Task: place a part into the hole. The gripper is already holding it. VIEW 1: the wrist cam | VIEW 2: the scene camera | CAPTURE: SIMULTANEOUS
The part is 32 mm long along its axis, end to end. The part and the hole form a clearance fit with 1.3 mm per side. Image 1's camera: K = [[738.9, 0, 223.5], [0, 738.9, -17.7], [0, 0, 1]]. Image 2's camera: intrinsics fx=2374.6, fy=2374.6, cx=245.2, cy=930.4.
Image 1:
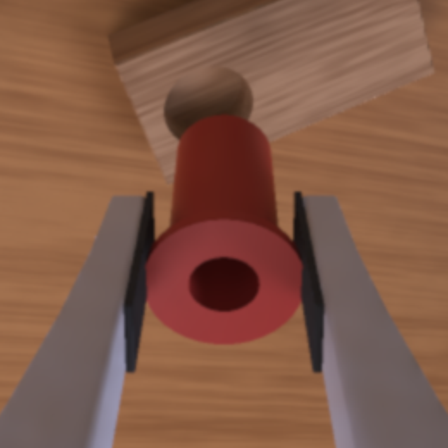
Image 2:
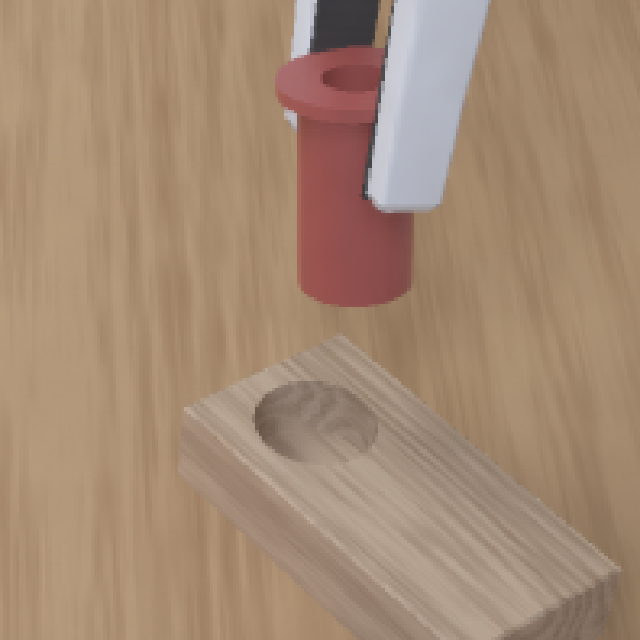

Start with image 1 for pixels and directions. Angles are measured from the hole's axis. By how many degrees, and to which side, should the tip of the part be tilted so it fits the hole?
13° to the left
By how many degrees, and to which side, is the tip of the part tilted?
13° to the right
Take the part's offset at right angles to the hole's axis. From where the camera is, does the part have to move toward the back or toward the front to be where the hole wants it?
back
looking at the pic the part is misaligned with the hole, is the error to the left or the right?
to the left
